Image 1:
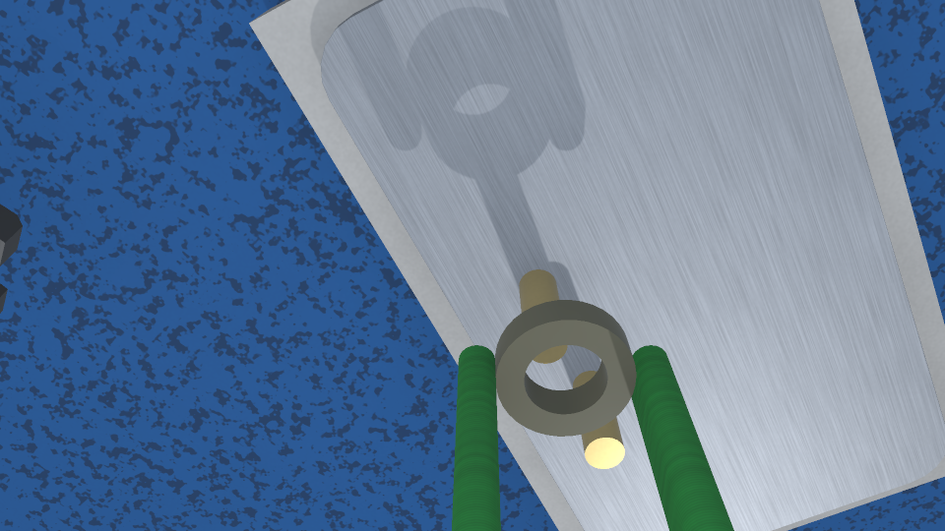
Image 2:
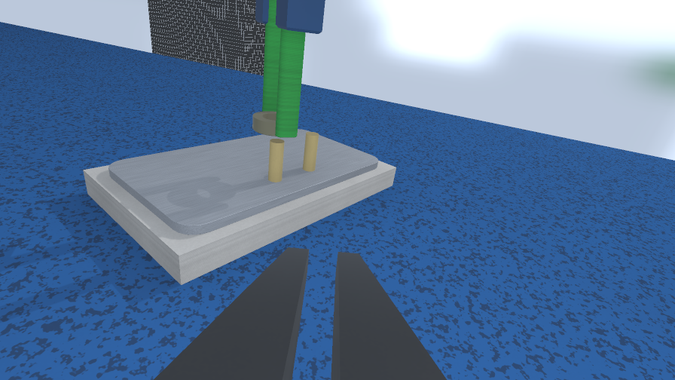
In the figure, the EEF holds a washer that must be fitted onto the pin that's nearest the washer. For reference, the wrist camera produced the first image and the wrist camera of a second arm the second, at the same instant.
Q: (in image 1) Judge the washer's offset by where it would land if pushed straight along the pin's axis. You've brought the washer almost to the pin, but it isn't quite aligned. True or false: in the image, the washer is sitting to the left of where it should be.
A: False
